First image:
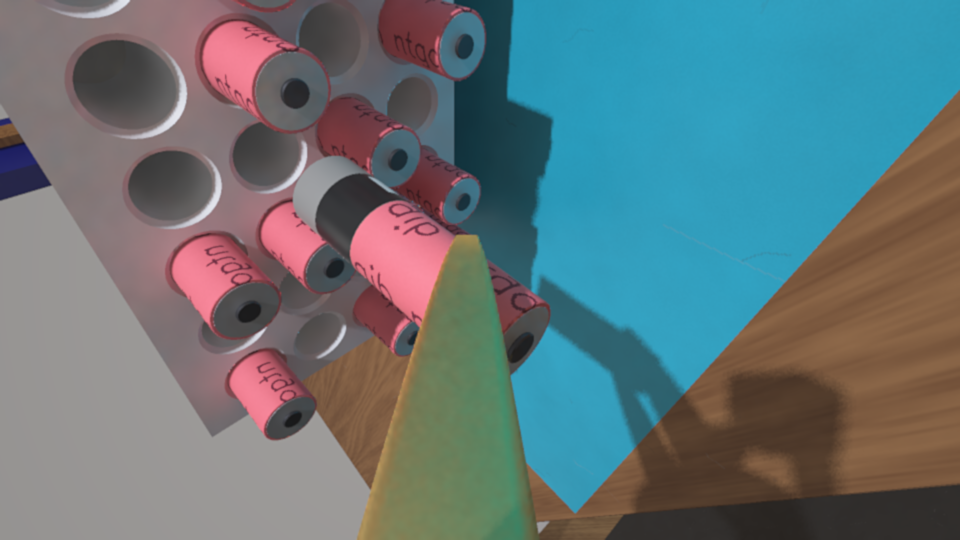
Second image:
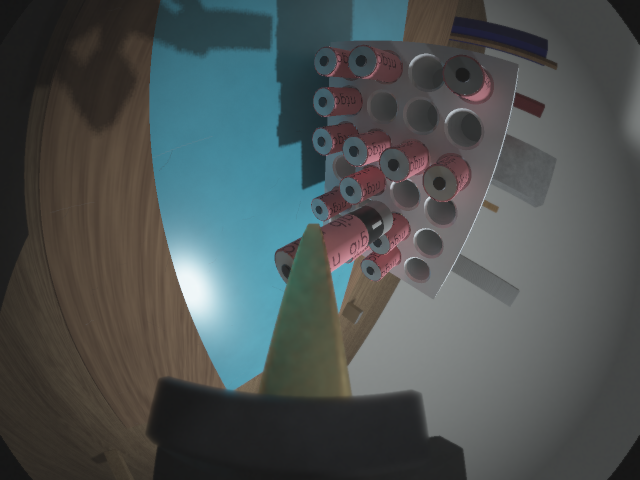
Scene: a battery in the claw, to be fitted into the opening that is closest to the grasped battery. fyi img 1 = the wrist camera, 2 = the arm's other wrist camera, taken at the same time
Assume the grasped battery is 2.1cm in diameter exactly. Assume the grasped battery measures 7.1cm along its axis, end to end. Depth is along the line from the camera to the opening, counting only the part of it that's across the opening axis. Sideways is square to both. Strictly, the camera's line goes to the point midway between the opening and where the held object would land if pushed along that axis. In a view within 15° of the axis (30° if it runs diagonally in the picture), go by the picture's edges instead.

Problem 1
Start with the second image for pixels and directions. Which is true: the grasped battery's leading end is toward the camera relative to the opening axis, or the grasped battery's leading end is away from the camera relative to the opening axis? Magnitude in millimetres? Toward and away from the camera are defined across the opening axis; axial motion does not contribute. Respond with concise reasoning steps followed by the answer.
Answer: The second image: tip at (378, 216), opening at (404, 194)
The first image: tip at (328, 191), opening at (270, 156)
Let g be the gap along the axis, d the offset away from the second image's camera, and s the offset downward in the second image
s ≈ 2.3 mm
In the second image it looks 21.2 mm out along the axis: 0.53 g + 0.85 d - 0.01 s = 21.2
In the first image it looks 16.4 mm out along the axis: 0.54 g - 0.28 d - 0.79 s = 16.4
Solving: g = 35.3 mm, d = 3.0 mm
Final answer: Away, 3.0 mm
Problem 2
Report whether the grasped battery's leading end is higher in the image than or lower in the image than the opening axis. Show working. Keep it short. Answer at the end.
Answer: Tip at (378, 216), opening at (404, 194)
Gap along the axis ≈ 35.2 mm
Pushed straight in, it lands at (403, 199)
Its miss has a component of 3.3 px down in the image
Scale that way ≈ 1.39 px/mm
Offset = 3.3 / 1.39 = 2.4 mm
Final answer: Lower
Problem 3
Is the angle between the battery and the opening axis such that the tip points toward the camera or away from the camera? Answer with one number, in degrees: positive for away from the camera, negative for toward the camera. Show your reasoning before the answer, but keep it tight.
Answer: Tip at (378, 216)
50 mm back along its center line: (321, 251)
If it were straight, that would be at (321, 255)
The difference has a component of 2.3 px toward the camera
At about 1.15 px/mm, that's 2.3 / 1.15 = 2.0 mm
Its rear end leans asin(2.0 / 50) = 2° that way, so its tip points away from the camera
Final answer: +2
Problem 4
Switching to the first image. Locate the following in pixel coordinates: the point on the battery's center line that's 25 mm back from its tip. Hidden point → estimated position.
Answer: (383, 236)
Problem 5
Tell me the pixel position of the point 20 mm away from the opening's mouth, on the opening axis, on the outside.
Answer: (302, 181)
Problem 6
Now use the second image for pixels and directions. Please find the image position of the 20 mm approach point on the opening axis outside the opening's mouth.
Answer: (391, 203)
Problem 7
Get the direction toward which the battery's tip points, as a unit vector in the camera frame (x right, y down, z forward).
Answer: [0.70, -0.39, 0.60]
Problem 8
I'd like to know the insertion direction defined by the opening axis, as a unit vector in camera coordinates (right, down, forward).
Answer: [0.70, -0.43, 0.56]
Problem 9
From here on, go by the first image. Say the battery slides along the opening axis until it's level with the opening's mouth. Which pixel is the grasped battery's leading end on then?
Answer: (266, 145)
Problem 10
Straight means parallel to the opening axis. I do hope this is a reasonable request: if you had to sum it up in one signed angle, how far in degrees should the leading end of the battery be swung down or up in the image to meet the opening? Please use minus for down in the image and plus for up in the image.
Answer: -2°
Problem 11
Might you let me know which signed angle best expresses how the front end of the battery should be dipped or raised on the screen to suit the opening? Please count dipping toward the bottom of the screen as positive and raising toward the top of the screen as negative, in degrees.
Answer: +2°
